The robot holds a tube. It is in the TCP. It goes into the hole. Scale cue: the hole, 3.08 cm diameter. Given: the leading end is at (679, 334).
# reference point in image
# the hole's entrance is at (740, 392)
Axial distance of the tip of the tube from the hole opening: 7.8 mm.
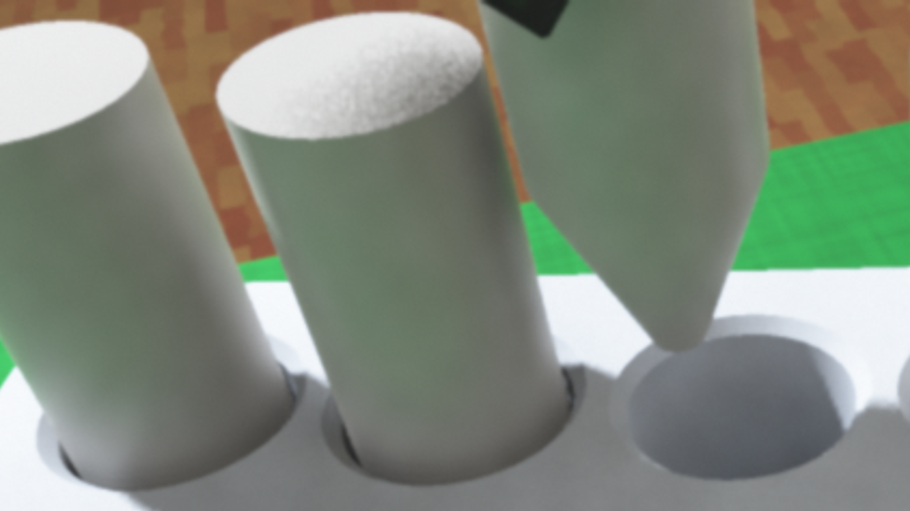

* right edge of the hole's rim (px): (854, 375)
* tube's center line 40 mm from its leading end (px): (626, 48)
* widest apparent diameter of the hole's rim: 233 px
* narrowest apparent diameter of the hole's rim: 145 px
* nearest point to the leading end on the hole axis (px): (733, 344)
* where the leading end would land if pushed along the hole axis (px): (687, 381)
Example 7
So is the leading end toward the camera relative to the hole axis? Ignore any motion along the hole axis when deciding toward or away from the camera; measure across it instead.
no
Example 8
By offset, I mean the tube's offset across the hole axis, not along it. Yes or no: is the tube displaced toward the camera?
No
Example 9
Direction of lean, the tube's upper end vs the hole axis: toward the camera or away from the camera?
toward
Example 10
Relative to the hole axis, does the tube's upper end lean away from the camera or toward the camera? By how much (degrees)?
toward, 3.1°
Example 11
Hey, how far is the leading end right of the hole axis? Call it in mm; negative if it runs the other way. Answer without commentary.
-7
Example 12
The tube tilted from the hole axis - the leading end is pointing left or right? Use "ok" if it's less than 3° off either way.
ok
